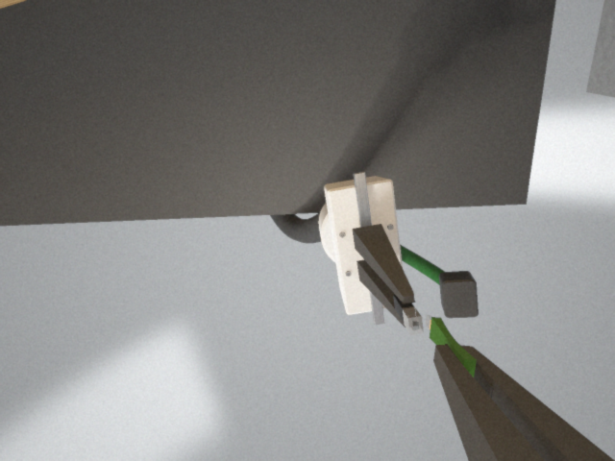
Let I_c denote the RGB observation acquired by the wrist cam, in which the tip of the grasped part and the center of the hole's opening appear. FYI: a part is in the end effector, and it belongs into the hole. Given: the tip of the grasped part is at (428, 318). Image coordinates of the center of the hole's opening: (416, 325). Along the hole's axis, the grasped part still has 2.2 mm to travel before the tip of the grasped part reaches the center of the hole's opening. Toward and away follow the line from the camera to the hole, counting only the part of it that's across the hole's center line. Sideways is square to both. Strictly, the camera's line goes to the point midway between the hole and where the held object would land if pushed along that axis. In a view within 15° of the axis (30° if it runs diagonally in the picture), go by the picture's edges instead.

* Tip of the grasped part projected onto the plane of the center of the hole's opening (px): (426, 316)
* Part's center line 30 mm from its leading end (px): (457, 357)
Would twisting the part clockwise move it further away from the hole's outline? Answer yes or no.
Yes
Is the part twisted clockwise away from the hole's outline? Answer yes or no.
Yes
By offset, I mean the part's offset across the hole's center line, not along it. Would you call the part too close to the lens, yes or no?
Yes
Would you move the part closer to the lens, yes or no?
No
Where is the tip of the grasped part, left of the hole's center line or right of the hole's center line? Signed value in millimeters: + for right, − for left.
6
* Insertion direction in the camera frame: [0.00, -0.21, 0.98]
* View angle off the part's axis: 32 degrees
